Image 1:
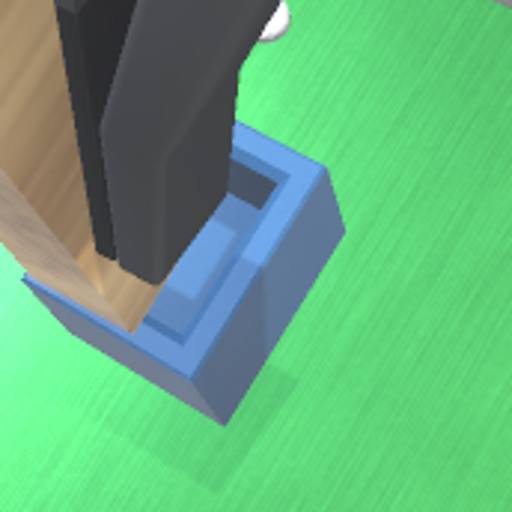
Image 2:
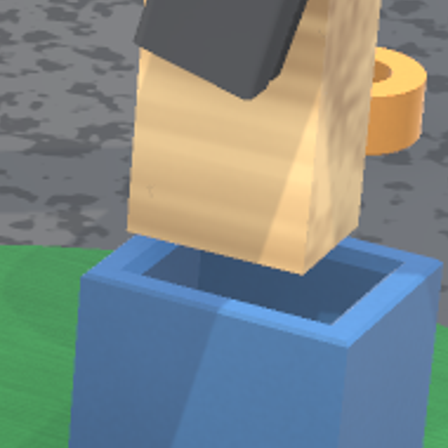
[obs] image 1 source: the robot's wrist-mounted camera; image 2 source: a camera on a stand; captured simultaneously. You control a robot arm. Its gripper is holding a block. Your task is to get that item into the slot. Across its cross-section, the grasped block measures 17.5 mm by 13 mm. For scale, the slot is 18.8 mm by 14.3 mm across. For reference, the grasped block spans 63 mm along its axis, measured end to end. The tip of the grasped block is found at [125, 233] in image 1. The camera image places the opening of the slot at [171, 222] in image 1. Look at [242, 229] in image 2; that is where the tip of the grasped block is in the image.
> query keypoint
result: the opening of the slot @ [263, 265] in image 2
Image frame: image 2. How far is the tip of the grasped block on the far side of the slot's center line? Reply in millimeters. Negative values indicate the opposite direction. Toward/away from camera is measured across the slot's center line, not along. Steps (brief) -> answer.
Image 2: lower end at [242, 229], slot at [263, 265]
Image 1: lower end at [125, 233], slot at [171, 222]
Let g be the gap along the axis, d the offset away from image 2's camera, and s the offset to the right in image 2
s ≈ -2.2 mm
In image 2 it looks 3.2 mm out along the axis: 0.91 g + 0.41 d = 3.2
In image 1 it looks -4.7 mm across the axis (right is positive): -0.78 d + 0.62 s = -4.7
Solving: g = 1.6 mm, d = 4.3 mm
So: 4.3
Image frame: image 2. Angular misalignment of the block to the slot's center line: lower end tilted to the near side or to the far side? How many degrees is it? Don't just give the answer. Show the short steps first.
Lower end at [242, 229]
10 mm back along its center line: [251, 128]
If it were straight, that would be at [251, 128]
The difference has a component of 0.0 px to the far side
At about 4.18 px/mm, that's 0.0 / 4.18 = 0.0 mm
Its back end leans asin(0.0 / 10) = 0° that way
So: 0°
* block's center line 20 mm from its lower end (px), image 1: [79, 164]
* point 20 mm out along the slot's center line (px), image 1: [131, 152]
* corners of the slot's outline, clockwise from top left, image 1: [163, 118], [276, 179], [180, 332], [67, 265]
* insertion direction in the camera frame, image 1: [0.23, 0.35, 0.91]
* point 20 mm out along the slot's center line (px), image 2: [282, 62]
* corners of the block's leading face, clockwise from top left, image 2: [126, 231], [185, 184], [357, 226], [302, 275]
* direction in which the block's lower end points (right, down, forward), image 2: [-0.03, 0.90, 0.43]
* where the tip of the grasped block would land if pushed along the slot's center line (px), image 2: [241, 245]
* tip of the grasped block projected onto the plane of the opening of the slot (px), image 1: [128, 238]
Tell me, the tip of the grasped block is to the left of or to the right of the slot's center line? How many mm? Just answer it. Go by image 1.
left, 4.6 mm
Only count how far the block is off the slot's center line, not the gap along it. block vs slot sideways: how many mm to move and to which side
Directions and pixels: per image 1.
4.6 mm, right
